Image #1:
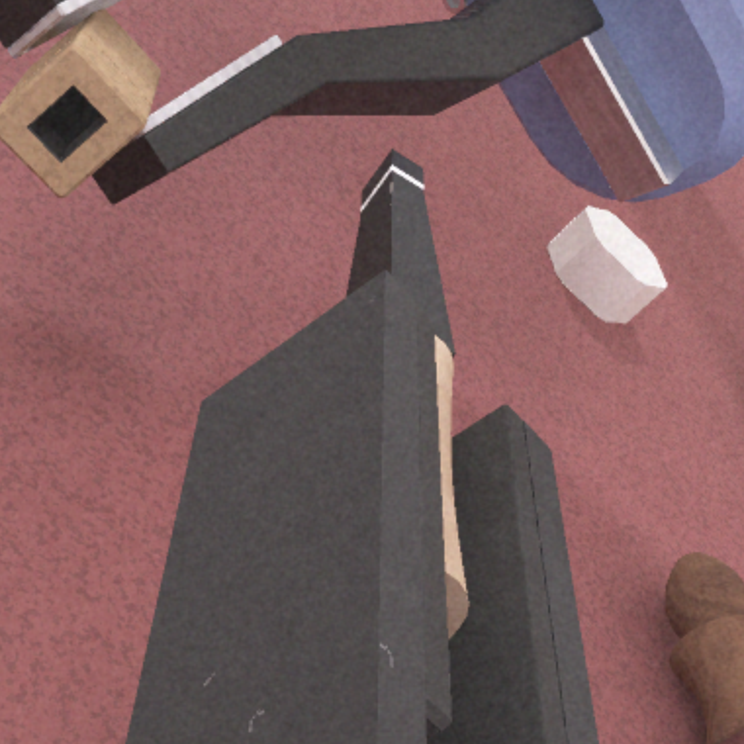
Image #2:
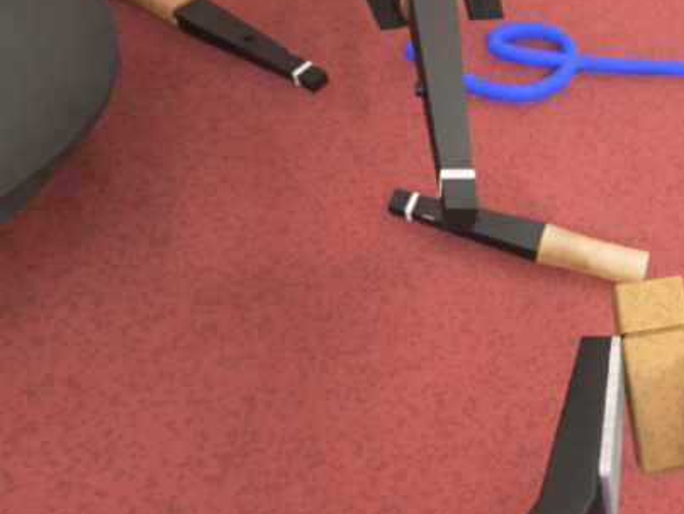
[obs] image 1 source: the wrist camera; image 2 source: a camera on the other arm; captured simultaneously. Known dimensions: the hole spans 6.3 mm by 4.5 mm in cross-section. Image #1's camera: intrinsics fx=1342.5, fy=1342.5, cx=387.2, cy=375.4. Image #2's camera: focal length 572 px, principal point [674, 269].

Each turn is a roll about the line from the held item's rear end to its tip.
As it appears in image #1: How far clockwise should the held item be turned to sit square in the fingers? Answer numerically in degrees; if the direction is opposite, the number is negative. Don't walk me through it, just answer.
+17.0
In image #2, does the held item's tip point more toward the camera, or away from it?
Toward
